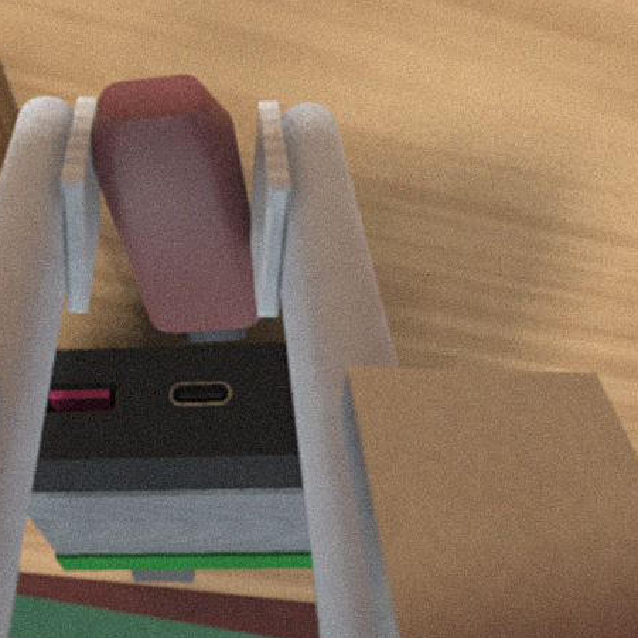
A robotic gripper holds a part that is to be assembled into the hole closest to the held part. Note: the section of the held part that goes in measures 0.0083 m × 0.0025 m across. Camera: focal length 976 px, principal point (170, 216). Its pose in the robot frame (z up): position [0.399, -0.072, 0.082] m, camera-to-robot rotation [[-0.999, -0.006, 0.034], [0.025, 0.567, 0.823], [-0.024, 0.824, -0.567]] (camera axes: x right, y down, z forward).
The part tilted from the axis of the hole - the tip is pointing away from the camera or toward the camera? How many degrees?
toward, 3.3 degrees
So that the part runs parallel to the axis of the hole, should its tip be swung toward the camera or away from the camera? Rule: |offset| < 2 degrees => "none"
away
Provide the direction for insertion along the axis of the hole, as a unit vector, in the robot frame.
[-0.10, 0.99, 0.00]
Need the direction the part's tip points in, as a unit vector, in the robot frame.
[-0.16, 0.99, 0.05]
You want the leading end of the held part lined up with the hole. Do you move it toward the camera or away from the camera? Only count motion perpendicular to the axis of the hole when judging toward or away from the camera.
away
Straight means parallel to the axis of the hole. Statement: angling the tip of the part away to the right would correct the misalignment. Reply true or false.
false
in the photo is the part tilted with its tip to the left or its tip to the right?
right
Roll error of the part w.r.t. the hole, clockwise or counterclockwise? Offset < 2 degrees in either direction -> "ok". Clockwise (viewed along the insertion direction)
ok
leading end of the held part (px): (216, 333)
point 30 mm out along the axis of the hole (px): (177, 297)
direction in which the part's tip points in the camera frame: [0.18, 0.60, 0.78]
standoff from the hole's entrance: 2.6 cm
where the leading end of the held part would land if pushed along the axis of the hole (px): (230, 412)
